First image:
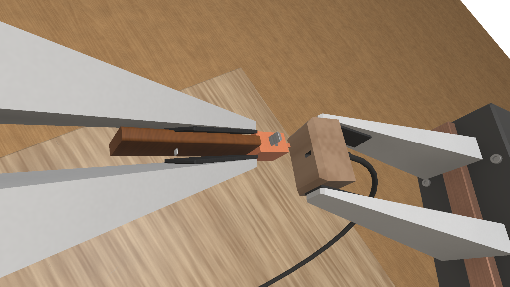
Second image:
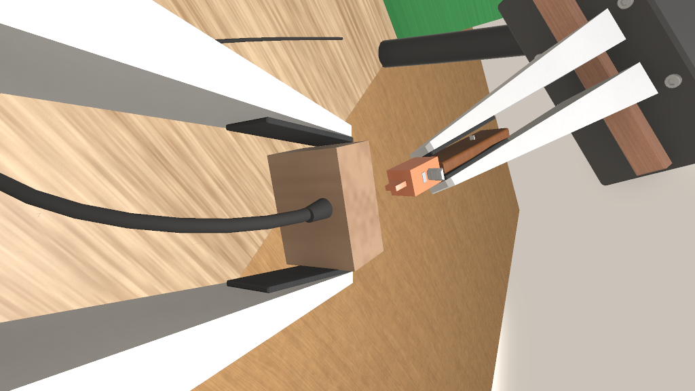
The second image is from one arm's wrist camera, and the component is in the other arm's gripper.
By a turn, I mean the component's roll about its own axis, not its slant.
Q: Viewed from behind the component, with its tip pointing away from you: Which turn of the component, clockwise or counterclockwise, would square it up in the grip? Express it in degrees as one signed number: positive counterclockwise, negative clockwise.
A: -22
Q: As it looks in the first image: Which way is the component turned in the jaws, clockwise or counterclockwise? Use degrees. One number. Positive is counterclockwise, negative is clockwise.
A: 22
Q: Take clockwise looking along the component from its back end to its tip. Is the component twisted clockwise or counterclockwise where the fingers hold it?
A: counterclockwise
